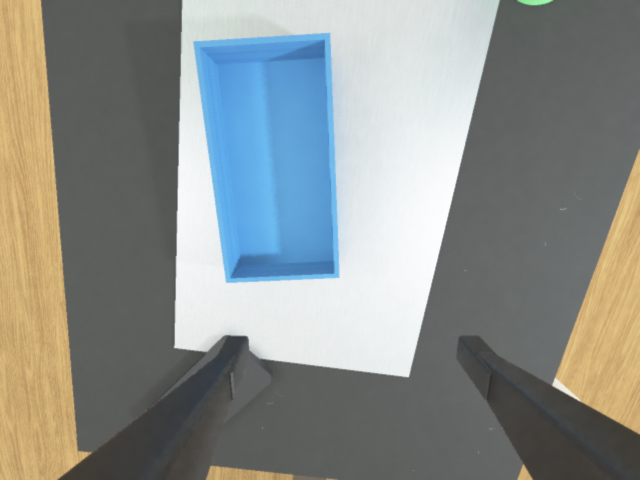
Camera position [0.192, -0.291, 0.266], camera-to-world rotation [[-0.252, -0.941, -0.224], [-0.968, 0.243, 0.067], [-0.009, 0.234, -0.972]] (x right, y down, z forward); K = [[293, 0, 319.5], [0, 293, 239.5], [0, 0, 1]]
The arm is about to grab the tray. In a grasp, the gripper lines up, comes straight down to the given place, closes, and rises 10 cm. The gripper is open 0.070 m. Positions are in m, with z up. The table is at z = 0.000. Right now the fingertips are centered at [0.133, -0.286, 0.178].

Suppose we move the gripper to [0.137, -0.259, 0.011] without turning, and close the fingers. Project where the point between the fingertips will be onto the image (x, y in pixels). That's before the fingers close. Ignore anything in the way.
[303, 240]

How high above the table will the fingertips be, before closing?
0.011 m

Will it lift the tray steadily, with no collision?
Yes

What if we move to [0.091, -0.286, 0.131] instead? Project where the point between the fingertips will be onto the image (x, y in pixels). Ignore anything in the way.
[361, 363]

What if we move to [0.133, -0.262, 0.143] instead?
[294, 313]

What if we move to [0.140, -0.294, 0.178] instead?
[371, 323]

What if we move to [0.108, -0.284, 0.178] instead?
[363, 408]

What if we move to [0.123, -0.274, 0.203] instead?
[327, 445]

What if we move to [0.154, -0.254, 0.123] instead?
[270, 262]

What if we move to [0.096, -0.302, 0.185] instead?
[425, 443]
